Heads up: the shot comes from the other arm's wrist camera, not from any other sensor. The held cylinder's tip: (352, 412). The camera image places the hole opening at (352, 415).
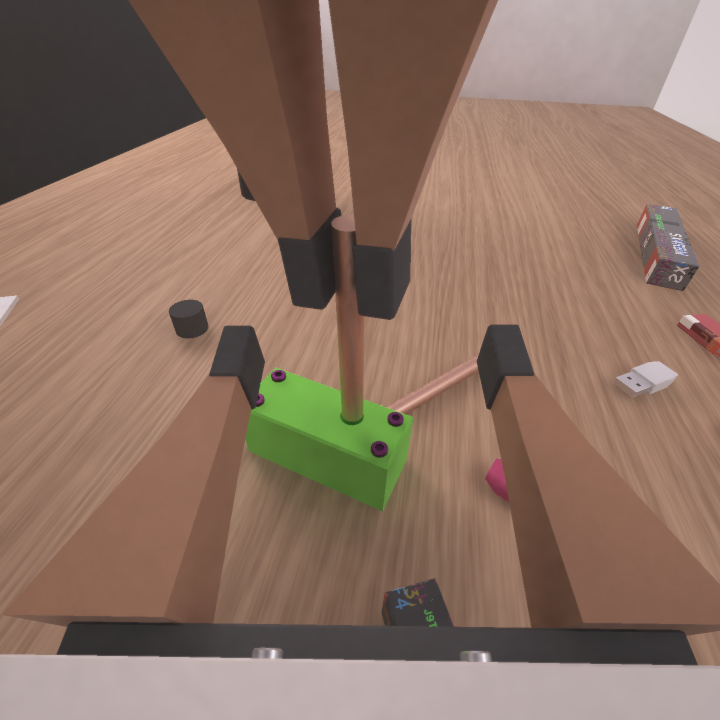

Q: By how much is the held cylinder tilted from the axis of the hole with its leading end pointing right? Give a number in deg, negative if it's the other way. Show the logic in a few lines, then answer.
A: Leading end at (352, 412)
50 mm back along its center line: (350, 303)
If it were straight, that would be at (354, 295)
The difference has a component of 3.8 px left
At about 3.57 px/mm, that's 3.8 / 3.57 = 1.1 mm
Its rear end leans asin(1.1 / 50) = 1° that way, so its leading end points right
Answer: 1
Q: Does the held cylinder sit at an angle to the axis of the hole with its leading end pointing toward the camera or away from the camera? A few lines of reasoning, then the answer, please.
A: If it were straight, the held cylinder would be seen about 41° from end-on
It's seen about 37° from end-on
Its rear end leans 41 - 37 = 4° toward the camera, so its leading end points away from the camera
Answer: away
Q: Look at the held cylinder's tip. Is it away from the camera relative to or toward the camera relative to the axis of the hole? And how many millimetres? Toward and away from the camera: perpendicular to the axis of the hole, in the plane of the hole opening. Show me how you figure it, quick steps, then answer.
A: Leading end at (352, 412), hole at (352, 415)
Gap along the axis ≈ 6.4 mm
Pushed straight in, it lands at (352, 424)
Its miss has a component of 8.2 px toward the camera
Scale that way ≈ 2.03 px/mm
Offset = 8.2 / 2.03 = 4.0 mm
Answer: 4.0 mm toward
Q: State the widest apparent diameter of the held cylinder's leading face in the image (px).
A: 22
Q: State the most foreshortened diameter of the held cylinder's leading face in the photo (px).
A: 17
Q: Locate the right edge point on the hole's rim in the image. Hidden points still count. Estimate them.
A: (364, 416)
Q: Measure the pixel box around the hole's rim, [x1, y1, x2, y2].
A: [340, 407, 364, 425]
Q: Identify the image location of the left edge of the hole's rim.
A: (340, 415)
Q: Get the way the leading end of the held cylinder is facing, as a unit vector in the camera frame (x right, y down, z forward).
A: [0.00, 0.70, 0.72]
